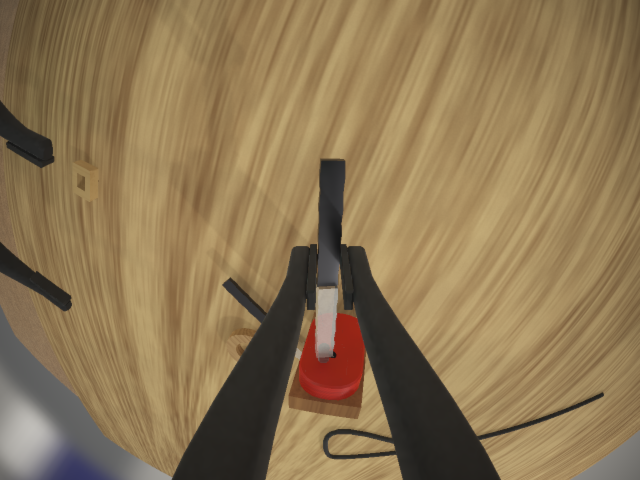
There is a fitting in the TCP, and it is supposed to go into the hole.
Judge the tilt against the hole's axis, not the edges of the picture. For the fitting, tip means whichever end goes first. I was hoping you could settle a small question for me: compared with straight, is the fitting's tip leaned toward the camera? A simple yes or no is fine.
No
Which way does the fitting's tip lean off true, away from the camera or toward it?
Away
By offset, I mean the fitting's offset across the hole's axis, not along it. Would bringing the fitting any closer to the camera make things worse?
Yes
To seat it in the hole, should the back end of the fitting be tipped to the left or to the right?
right
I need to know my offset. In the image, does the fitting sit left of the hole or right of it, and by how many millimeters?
Left of it, 2.9 mm
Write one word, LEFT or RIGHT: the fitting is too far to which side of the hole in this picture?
LEFT
